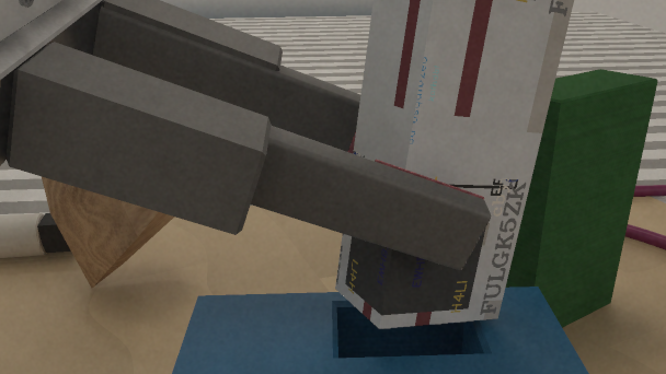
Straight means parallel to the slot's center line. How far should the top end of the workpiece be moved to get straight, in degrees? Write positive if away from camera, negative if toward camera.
-8°

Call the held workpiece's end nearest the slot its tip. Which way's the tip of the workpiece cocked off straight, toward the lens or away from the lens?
Toward

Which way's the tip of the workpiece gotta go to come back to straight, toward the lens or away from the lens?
Away

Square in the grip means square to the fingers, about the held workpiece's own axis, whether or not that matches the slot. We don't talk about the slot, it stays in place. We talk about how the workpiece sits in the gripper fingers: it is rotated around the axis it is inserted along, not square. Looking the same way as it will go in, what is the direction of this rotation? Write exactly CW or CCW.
CCW

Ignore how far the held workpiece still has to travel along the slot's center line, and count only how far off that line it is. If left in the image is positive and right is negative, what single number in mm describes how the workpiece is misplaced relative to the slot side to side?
-2 mm

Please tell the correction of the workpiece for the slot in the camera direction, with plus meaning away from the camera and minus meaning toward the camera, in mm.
-3 mm

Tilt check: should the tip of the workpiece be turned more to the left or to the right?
right

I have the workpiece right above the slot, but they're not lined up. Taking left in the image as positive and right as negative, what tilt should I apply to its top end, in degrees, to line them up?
8°

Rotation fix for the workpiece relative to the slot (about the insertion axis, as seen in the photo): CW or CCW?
CW
